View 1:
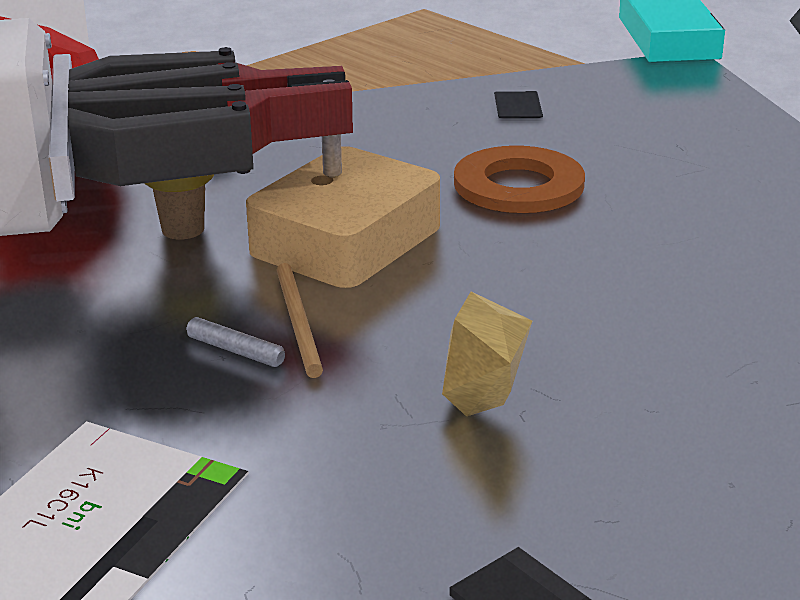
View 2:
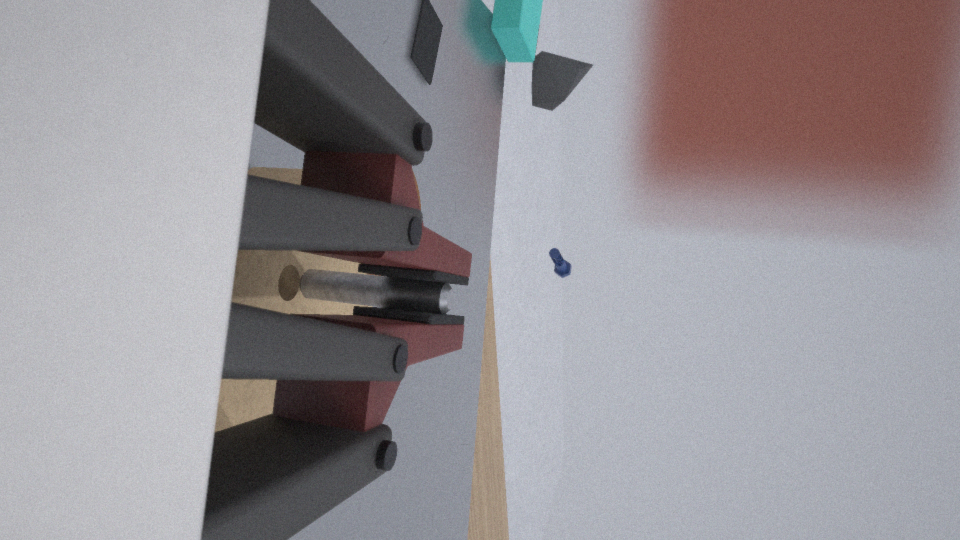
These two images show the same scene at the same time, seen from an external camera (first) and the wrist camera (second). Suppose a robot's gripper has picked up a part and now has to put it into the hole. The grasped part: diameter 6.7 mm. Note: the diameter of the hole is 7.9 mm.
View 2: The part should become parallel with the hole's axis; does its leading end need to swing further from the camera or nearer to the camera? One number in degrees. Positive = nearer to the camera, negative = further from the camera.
0

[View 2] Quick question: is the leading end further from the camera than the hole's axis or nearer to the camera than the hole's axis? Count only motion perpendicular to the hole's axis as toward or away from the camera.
further

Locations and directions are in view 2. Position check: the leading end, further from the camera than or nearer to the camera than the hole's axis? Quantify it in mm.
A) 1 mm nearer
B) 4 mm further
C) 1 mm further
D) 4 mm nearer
B
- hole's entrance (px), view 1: (322, 180)
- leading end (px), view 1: (332, 175)
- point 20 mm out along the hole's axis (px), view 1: (319, 127)
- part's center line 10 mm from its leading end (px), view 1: (331, 149)
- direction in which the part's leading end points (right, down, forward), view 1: [0.01, 0.86, 0.51]
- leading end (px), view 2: (304, 283)
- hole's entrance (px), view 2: (289, 282)
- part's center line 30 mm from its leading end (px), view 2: (428, 296)
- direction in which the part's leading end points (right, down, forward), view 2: [-0.95, -0.09, 0.31]
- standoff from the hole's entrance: 1 mm
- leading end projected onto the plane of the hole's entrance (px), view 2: (299, 282)
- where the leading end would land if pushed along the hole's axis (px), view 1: (332, 179)

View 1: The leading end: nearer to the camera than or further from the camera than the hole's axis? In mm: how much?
further, 1 mm

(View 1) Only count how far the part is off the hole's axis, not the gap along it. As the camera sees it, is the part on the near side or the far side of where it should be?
the far side
